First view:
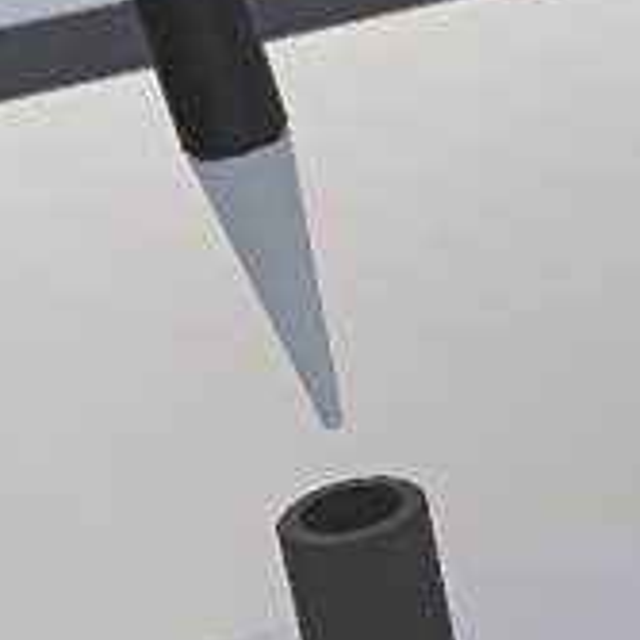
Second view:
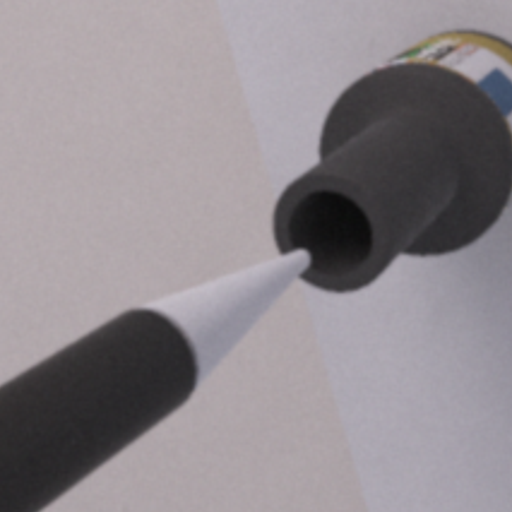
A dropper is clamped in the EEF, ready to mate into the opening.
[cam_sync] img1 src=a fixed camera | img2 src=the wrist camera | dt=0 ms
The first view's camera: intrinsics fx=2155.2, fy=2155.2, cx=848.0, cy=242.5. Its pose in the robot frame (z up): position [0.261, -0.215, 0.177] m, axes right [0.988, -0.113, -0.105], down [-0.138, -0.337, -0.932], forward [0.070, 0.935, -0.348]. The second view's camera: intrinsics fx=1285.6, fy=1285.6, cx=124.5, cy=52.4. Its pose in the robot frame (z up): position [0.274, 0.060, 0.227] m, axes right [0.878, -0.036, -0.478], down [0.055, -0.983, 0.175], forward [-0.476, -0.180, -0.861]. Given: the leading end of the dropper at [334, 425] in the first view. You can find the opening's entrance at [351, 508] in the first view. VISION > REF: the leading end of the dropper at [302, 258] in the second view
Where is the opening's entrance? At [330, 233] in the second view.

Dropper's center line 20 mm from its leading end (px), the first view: [278, 260]
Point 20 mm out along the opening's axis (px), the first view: [317, 343]
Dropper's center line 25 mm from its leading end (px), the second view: [197, 328]
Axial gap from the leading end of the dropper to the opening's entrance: 10 mm
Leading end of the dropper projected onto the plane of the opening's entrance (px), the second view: [330, 233]
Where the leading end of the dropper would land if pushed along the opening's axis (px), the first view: [352, 509]
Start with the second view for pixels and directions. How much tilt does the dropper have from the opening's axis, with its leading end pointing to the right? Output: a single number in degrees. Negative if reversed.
6
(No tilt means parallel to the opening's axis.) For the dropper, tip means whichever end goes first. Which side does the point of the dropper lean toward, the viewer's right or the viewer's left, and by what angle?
The viewer's right, 6°
